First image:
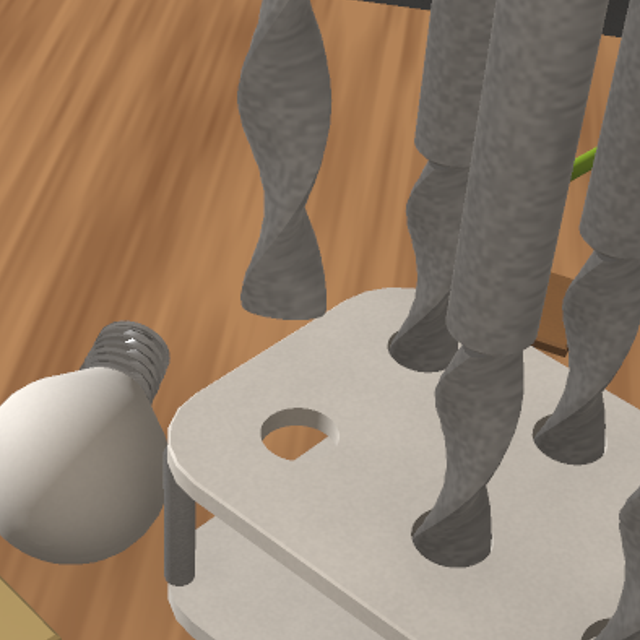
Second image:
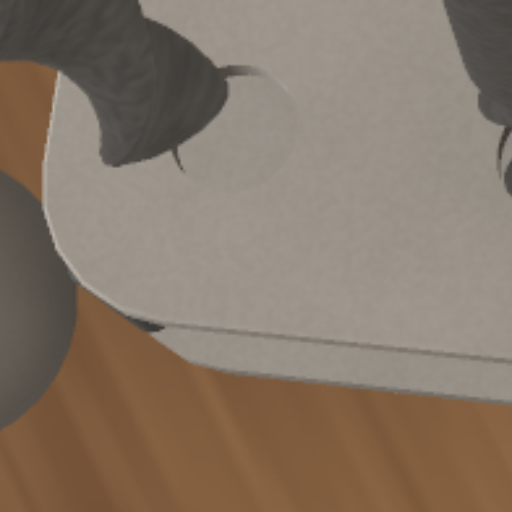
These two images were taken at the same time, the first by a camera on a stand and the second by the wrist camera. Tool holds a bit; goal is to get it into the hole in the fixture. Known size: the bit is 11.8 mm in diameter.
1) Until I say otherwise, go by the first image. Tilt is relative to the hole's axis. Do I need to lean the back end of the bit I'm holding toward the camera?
Yes.

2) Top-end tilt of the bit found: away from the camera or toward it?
The top end is tilted 4° away from the camera.

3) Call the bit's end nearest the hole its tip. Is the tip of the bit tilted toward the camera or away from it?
toward

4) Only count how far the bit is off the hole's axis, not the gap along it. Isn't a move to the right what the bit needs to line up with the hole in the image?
Yes

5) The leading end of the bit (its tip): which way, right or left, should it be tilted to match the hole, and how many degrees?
Left, 3°

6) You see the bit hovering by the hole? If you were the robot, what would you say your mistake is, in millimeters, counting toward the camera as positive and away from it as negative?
+4.5 mm

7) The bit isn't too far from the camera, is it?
No, it isn't.

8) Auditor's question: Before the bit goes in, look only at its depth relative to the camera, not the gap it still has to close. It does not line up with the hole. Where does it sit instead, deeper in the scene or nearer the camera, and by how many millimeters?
Nearer the camera, 4.5 mm
